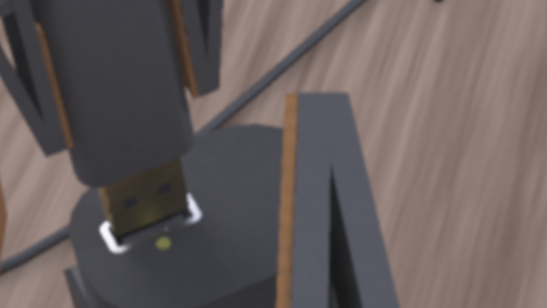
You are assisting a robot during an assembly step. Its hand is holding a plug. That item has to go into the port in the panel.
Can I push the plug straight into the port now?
Yes. It's lined up and straight, so push it straight in.
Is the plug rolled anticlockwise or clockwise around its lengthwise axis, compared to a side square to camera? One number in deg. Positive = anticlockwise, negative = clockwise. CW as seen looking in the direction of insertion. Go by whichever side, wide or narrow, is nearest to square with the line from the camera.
12
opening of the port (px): [150, 222]
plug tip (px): [148, 212]
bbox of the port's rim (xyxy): [106, 196, 195, 248]
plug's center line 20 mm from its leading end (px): [125, 115]
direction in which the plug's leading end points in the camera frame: [0.09, 0.75, 0.65]
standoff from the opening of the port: 2 mm
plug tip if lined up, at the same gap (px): [148, 213]
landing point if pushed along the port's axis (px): [150, 221]
